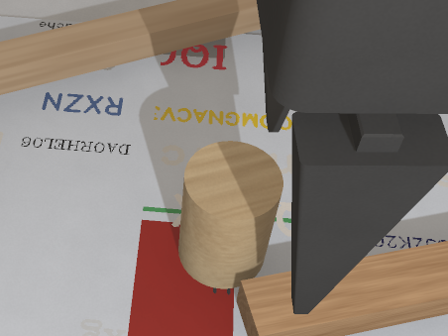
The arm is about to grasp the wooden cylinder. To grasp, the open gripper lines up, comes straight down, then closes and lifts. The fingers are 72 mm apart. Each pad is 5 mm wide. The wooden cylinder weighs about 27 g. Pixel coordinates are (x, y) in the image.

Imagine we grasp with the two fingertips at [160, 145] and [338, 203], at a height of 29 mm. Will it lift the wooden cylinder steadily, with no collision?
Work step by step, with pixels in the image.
Way in: clear.
The fingers overlap it by 18 mm from their tips.
They meet a corner or a slope.
That's too steep for friction to hold.
Answer: No
